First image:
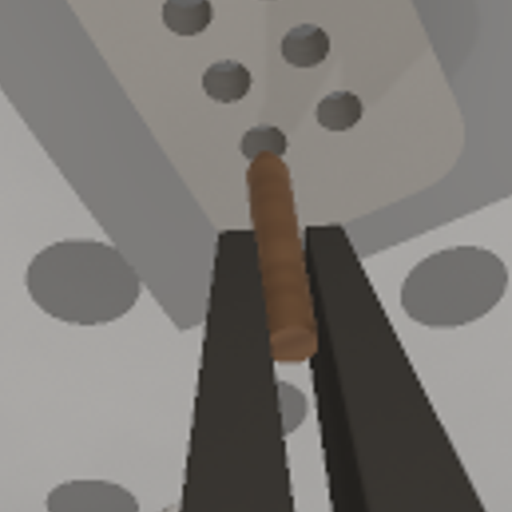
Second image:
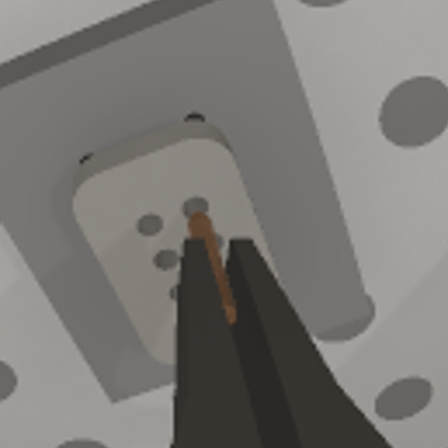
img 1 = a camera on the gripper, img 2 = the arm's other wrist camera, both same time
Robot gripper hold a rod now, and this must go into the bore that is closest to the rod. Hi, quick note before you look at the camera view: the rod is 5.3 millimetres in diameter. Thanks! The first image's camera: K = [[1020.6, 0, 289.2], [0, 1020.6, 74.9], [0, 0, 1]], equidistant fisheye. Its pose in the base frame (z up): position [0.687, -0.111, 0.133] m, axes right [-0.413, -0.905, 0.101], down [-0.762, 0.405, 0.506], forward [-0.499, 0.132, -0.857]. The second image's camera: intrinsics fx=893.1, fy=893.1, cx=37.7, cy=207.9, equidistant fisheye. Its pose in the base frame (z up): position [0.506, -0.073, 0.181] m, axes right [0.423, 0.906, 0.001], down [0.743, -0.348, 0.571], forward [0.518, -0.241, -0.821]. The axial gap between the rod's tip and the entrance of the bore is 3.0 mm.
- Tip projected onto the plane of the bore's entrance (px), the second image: [195, 207]
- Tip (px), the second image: [197, 215]
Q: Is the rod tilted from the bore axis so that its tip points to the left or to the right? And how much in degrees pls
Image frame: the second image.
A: 0°
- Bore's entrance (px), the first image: [263, 144]
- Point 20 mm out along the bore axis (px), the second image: [209, 266]
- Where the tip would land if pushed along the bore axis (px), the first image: [263, 145]
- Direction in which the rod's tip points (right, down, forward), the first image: [-0.10, -0.51, 0.85]
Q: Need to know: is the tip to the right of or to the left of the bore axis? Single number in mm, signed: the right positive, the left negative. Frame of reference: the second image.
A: 0.0
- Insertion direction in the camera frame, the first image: [-0.10, -0.51, 0.86]
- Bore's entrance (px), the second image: [195, 208]
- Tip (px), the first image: [265, 159]
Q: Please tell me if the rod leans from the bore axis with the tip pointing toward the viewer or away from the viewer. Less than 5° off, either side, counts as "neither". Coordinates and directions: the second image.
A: neither
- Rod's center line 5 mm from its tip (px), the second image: [201, 229]
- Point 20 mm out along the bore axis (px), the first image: [278, 246]
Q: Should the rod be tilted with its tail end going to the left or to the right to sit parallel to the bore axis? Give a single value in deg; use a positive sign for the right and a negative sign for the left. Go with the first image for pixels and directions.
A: 0
